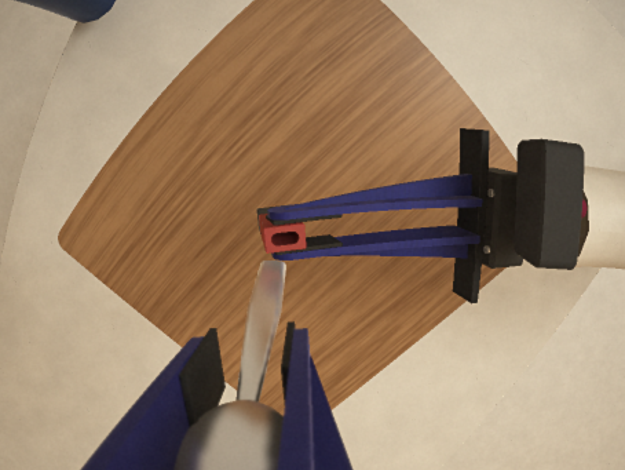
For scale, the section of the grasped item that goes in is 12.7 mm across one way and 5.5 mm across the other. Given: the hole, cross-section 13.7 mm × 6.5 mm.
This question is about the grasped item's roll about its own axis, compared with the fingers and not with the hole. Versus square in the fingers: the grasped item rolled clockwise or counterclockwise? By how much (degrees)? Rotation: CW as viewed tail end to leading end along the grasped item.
8° clockwise

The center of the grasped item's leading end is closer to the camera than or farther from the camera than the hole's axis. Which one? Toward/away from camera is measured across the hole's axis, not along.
farther

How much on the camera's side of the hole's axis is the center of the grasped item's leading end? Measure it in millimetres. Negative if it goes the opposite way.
-9.4

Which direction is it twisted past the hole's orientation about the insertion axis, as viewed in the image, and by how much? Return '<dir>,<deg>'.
clockwise,8

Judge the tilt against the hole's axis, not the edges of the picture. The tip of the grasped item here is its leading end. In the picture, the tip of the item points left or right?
right

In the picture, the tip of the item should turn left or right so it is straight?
left
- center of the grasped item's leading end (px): [273, 263]
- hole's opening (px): [285, 238]
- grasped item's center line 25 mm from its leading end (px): [270, 280]
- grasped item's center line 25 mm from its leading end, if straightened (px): [278, 280]
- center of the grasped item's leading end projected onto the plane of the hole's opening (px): [273, 263]
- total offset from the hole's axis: 13.6 mm
